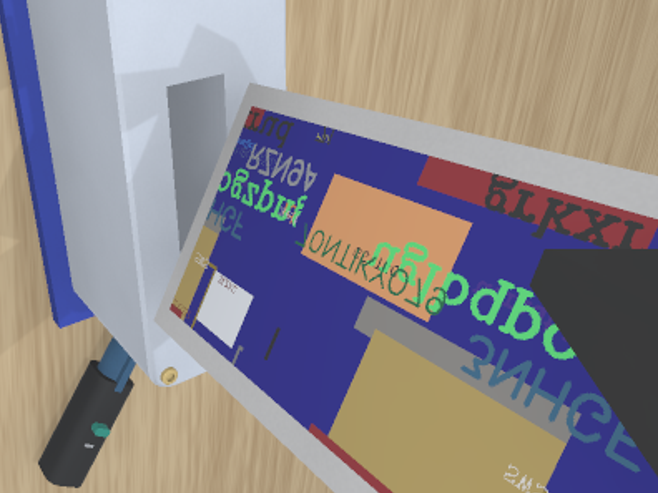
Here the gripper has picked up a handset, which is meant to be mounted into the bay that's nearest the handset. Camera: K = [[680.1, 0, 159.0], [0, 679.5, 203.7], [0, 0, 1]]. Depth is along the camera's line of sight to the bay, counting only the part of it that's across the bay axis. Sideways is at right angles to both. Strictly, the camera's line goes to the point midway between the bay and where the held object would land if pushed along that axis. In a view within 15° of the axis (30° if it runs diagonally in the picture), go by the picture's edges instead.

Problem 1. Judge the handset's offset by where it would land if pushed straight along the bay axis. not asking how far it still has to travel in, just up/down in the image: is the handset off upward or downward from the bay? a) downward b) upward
b
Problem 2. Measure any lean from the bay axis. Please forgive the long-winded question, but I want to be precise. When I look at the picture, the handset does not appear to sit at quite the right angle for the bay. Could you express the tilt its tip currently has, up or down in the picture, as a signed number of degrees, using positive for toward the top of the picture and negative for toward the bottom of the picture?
-2°
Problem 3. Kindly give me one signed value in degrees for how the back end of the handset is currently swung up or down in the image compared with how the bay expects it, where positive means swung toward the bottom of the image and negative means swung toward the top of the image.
-2°
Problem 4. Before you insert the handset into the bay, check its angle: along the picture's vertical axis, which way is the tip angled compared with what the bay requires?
Down
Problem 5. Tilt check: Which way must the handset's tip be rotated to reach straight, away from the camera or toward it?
The tip must be rotated 3° toward the camera.
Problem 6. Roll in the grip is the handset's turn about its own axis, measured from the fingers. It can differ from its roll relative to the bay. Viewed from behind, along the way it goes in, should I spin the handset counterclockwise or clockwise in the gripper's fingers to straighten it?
counterclockwise
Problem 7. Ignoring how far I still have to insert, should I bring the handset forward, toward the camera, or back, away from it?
I should bring it back.
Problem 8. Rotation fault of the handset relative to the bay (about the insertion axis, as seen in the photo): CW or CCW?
CW
